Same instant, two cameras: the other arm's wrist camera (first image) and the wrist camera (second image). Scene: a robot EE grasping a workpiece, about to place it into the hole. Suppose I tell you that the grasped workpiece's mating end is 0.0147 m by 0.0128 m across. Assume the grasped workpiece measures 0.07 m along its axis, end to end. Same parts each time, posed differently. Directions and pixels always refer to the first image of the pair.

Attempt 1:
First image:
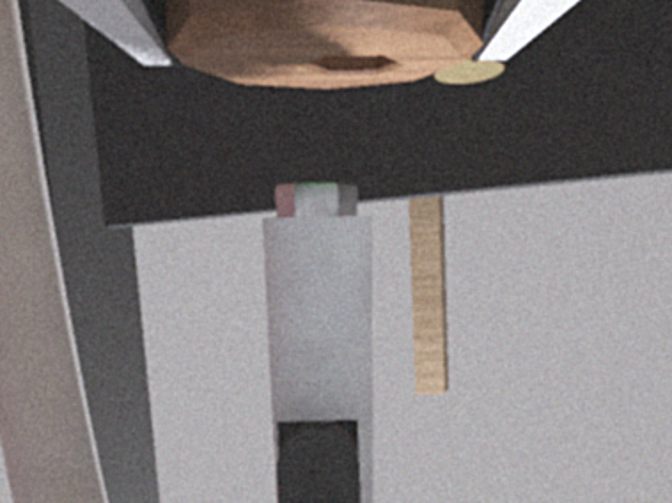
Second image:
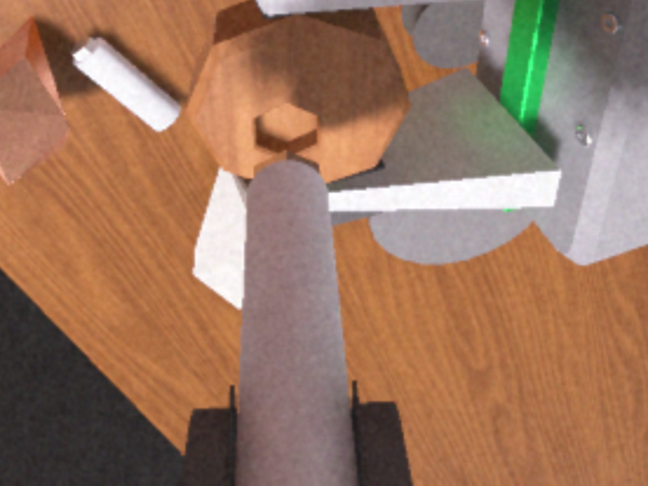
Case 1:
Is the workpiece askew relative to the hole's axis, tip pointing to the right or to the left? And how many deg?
0 degrees

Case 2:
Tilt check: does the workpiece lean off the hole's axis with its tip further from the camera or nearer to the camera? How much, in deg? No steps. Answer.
0 degrees

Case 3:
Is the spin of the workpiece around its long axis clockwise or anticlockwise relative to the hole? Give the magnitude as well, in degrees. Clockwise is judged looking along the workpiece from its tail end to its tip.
0 degrees

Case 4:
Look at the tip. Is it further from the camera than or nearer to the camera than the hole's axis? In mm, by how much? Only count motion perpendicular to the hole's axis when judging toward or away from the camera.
0.2 mm further

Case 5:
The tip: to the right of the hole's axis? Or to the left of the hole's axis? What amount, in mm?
6.9 mm left
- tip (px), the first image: (316, 184)
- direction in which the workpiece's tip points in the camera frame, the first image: [-0.02, -0.96, -0.28]

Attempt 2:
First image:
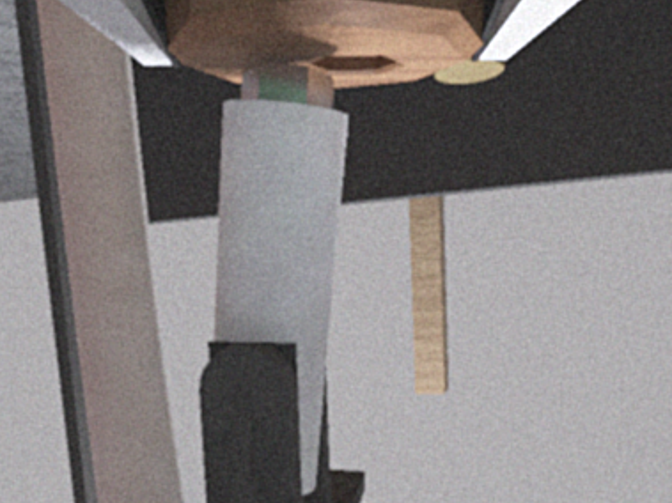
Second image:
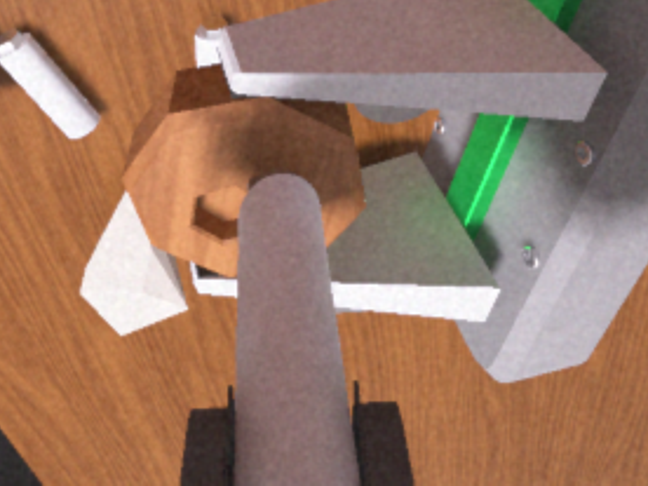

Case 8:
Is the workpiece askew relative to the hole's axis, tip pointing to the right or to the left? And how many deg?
6 degrees right

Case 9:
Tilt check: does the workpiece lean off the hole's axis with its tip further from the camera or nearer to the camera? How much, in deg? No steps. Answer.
1 degree further

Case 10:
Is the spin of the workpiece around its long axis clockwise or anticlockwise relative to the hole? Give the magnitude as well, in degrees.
2 degrees anticlockwise

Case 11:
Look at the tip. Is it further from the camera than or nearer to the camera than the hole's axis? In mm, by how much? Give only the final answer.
8.5 mm nearer

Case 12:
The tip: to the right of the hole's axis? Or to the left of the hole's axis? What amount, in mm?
10.7 mm left
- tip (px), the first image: (288, 72)
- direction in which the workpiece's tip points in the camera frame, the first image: [0.09, -0.96, -0.26]

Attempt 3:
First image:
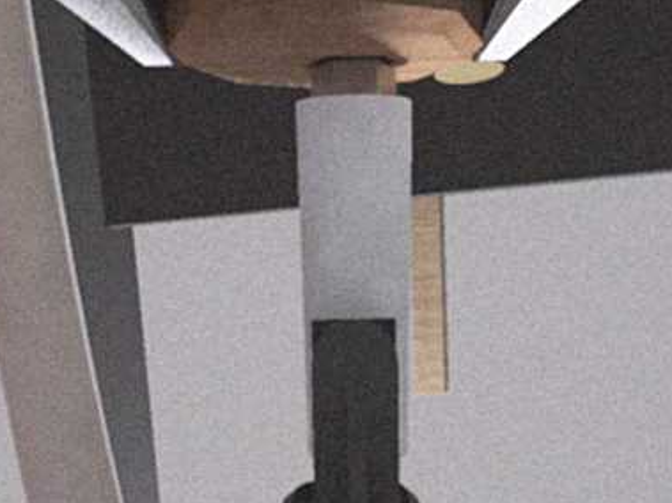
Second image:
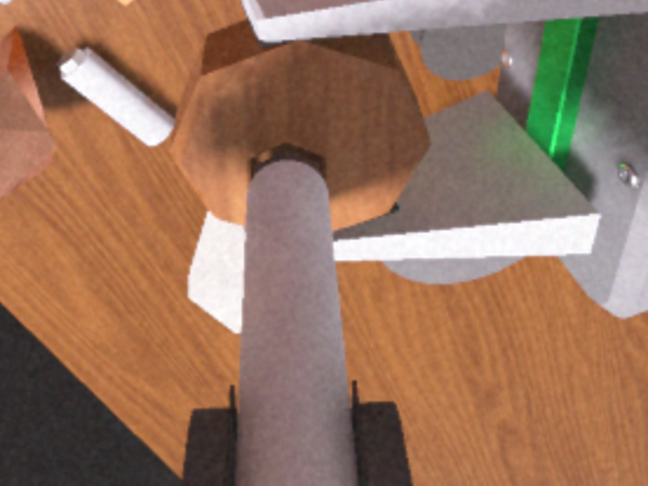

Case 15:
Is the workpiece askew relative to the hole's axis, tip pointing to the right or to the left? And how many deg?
0 degrees

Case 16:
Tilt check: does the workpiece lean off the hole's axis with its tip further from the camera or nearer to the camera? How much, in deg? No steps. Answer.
0 degrees

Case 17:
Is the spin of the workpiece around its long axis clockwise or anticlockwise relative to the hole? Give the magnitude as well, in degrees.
0 degrees

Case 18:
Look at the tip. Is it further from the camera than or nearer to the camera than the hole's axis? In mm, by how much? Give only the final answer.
0.0 mm

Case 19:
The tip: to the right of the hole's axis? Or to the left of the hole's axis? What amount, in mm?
0.0 mm
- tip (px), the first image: (353, 67)
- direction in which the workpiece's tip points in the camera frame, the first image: [-0.02, -0.96, -0.28]
